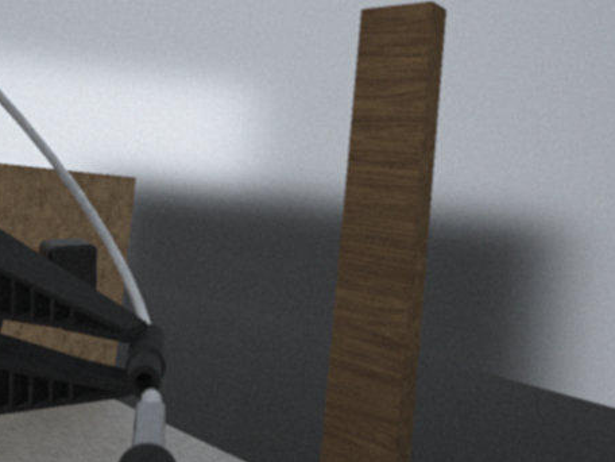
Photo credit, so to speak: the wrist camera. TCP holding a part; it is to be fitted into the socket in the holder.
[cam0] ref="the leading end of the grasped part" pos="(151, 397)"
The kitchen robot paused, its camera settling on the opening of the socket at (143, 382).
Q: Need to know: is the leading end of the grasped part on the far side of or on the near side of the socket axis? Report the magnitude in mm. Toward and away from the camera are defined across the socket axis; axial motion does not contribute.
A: 4 mm to the near side
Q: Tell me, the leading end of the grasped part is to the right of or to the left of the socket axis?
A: Right
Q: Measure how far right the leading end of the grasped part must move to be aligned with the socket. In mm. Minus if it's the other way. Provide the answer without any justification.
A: -2
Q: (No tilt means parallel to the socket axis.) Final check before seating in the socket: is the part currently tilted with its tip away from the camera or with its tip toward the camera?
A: It is tilted with its tip 3° toward the camera.
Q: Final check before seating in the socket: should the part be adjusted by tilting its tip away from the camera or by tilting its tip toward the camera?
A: It should be adjusted by tilting its tip 3° away from the camera.
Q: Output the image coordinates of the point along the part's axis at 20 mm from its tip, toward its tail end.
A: (149, 433)
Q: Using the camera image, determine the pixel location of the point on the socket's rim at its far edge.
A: (143, 391)
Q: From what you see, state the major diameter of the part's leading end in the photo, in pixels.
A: 16
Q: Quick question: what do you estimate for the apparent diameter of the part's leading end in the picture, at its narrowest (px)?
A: 15
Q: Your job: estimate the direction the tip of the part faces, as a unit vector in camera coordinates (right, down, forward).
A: [-0.01, -0.05, 1.00]
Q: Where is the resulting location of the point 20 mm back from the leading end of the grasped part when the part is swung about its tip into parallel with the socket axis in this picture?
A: (149, 428)
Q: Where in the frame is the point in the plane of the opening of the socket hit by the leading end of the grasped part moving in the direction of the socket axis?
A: (153, 370)
